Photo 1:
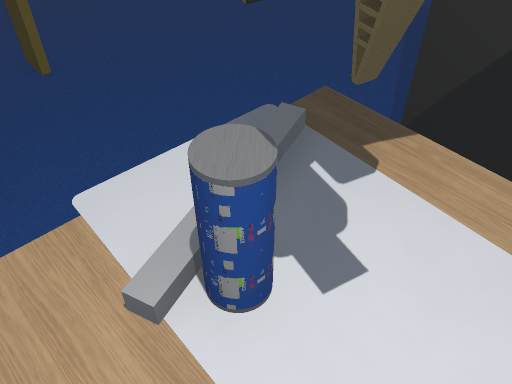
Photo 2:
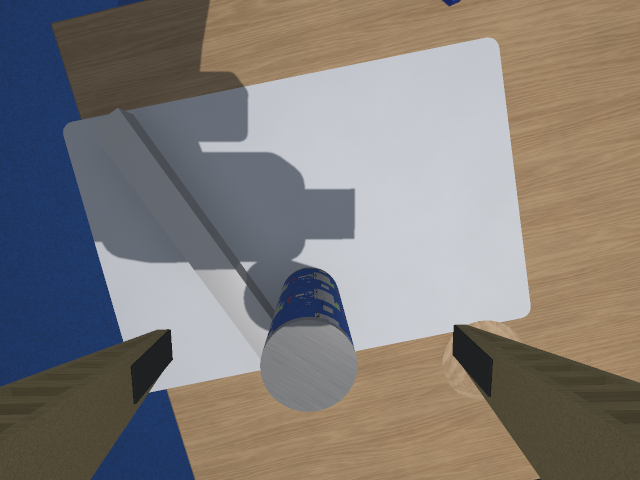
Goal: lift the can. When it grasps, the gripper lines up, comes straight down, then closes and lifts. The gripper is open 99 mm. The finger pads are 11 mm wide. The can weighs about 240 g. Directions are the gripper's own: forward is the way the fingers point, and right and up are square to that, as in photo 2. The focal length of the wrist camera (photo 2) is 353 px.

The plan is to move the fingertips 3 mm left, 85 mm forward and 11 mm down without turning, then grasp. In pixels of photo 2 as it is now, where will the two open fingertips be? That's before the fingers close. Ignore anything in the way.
(224, 300) and (391, 298)

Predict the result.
It slips out as the fingers close.

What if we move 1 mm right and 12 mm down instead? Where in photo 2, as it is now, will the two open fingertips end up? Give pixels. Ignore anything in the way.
(176, 376) and (453, 371)

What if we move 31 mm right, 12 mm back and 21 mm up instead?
(253, 296) and (568, 292)

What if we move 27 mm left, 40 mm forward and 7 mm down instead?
(147, 323) and (361, 320)

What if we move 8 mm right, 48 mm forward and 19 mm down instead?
(230, 340) and (429, 336)

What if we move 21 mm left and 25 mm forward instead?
(143, 320) and (379, 316)

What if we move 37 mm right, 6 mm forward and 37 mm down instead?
(282, 427) and (537, 421)

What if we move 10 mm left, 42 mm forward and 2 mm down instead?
(185, 310) and (395, 307)

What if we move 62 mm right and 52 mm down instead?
(349, 473) and (610, 466)
